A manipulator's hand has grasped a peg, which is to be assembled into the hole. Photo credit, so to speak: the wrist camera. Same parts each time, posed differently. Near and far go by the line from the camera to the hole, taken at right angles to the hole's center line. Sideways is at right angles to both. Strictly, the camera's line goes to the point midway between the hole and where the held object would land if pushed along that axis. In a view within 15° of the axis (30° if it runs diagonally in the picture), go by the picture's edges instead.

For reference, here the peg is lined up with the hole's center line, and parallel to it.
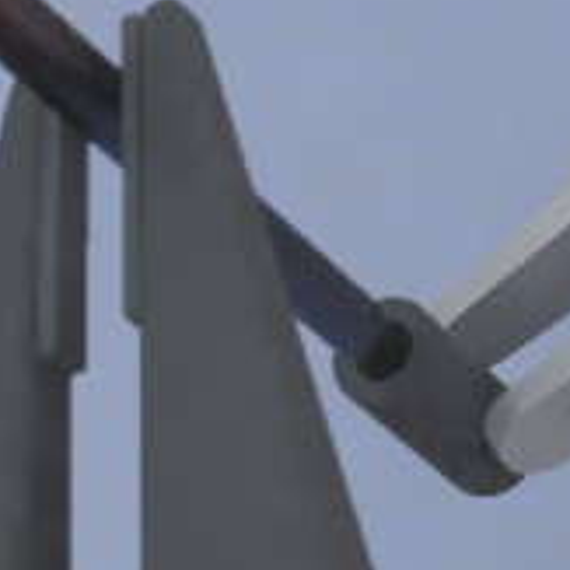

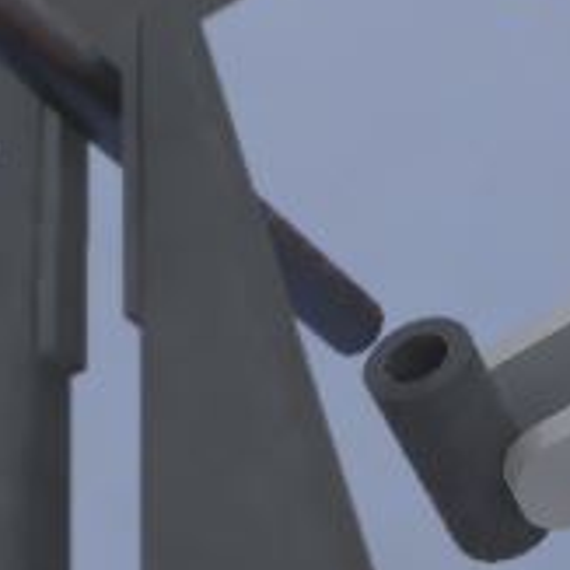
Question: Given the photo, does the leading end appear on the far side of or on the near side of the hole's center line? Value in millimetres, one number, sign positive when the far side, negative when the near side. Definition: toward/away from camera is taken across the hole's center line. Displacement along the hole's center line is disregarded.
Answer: -0.2
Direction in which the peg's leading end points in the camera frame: [0.60, 0.57, 0.56]
